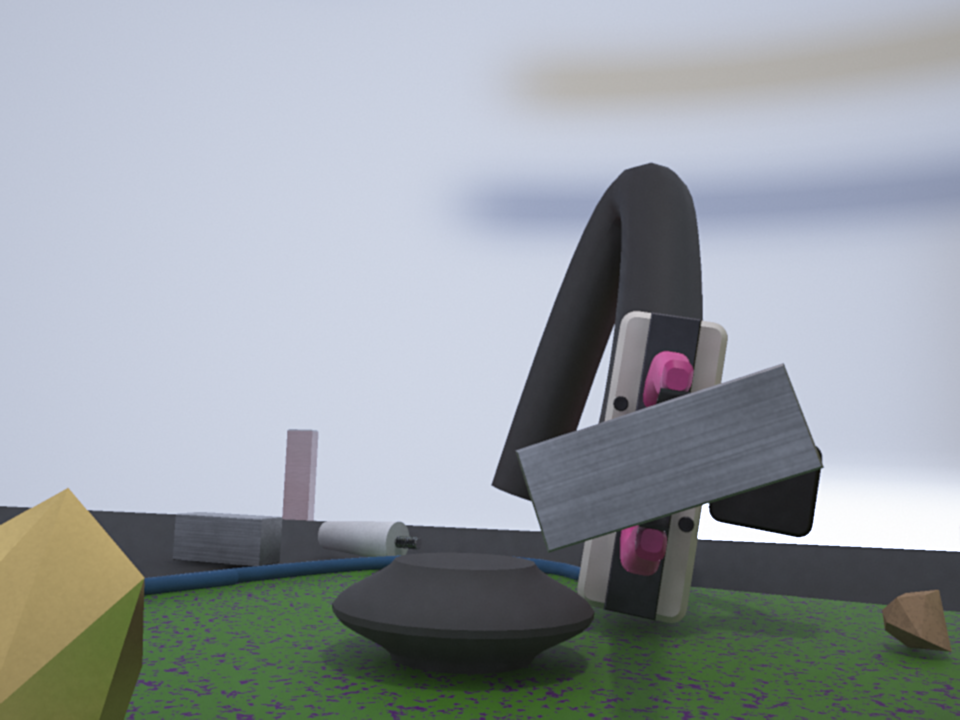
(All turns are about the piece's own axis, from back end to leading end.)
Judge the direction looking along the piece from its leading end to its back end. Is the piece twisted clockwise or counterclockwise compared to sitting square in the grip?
counterclockwise
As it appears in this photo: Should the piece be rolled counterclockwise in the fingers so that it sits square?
no
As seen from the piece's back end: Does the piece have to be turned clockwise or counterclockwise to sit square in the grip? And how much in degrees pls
28 degrees counterclockwise
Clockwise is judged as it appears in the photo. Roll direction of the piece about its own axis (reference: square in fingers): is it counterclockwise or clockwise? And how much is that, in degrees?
28 degrees counterclockwise
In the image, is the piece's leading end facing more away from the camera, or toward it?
toward
